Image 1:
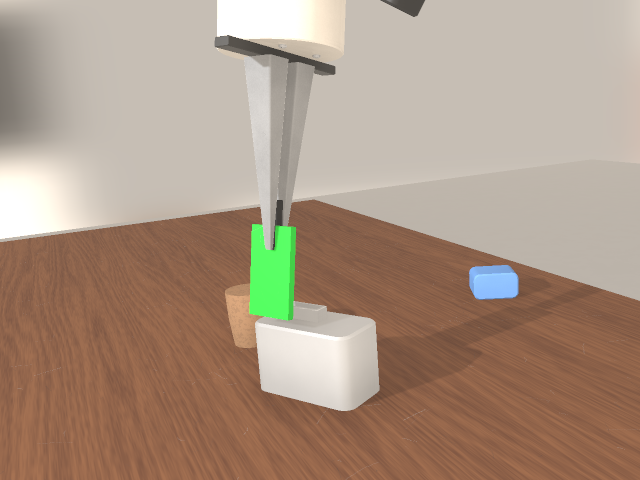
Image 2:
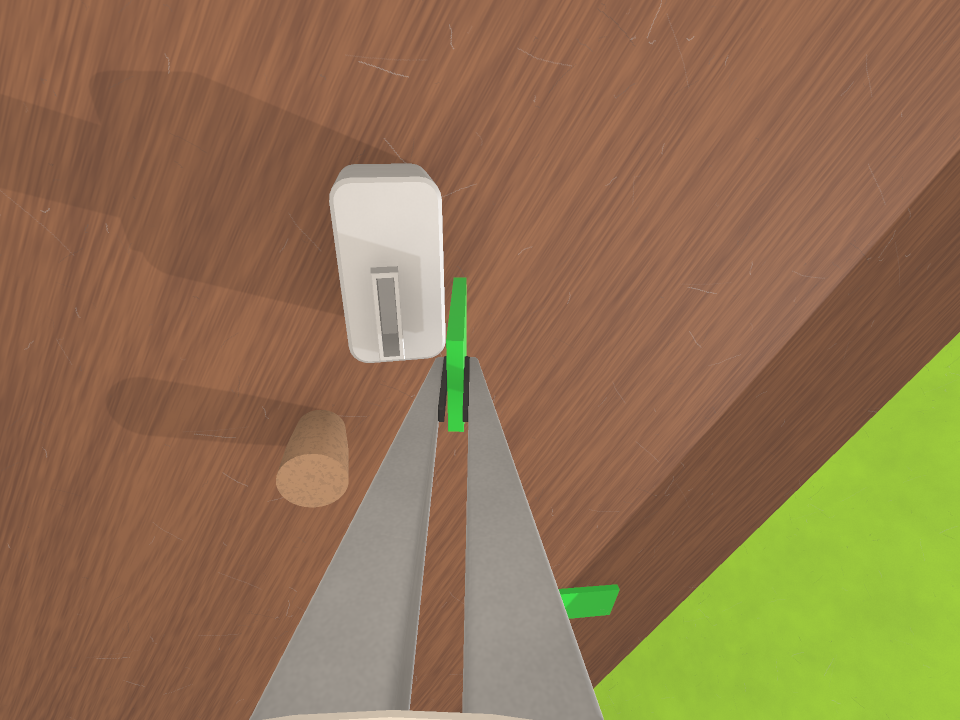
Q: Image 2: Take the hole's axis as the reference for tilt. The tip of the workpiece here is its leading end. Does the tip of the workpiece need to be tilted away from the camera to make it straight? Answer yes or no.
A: no
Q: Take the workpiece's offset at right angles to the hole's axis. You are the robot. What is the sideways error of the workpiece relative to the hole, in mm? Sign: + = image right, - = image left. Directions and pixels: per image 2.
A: +29 mm
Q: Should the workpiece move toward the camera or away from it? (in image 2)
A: toward
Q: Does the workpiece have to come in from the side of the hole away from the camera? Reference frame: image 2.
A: Yes
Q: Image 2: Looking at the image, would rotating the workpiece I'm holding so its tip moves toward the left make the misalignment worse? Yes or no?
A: No
